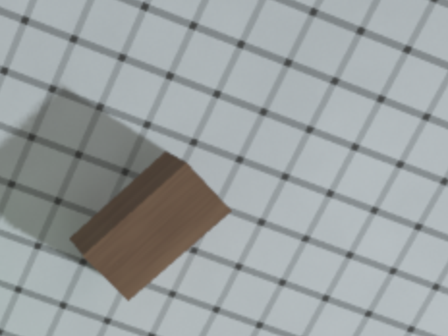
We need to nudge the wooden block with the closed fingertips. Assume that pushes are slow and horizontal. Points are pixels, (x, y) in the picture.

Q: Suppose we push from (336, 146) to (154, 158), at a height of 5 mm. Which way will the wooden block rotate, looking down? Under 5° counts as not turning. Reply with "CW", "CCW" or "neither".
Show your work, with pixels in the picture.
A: In the picture, it goes mostly left.
The center of mass is at (147, 225). Projected to the push's height, it's at (143, 221).
The push's line passes above the center of mass.
Pushing left, above the center of mass, turns it counterclockwise.
Answer: CCW
